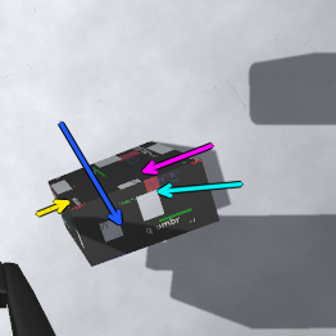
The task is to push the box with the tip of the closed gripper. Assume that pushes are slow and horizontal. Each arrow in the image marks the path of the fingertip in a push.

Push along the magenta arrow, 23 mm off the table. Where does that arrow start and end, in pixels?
From (211, 145) to (144, 171)

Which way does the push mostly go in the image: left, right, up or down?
left

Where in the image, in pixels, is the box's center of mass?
(123, 198)

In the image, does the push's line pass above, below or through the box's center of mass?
Above it

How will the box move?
It slides, and turns counterclockwise by about 15° (seen from above).
